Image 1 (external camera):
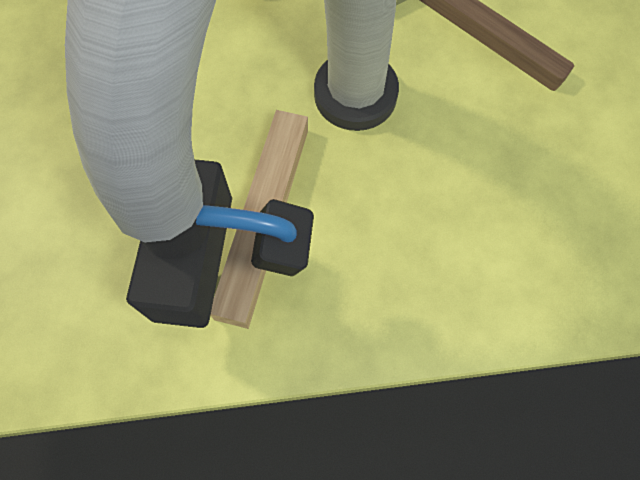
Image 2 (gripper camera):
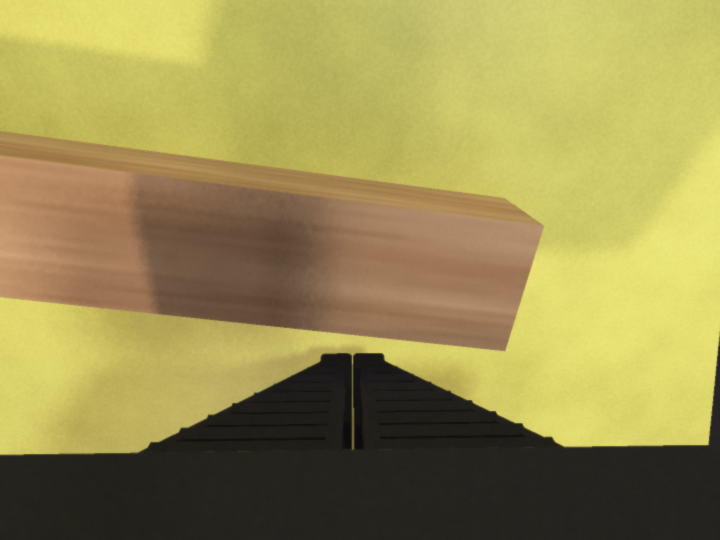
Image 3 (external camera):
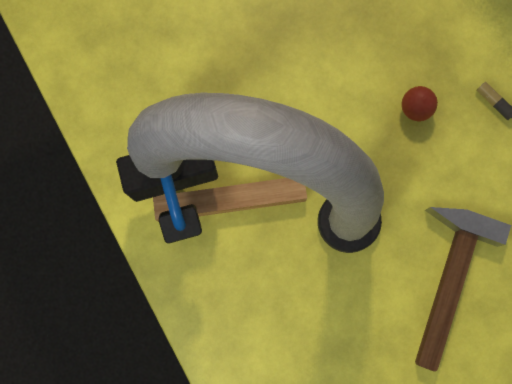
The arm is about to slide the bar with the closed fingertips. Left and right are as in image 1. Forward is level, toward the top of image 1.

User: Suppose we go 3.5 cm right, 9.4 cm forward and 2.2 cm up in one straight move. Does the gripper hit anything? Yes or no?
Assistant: No
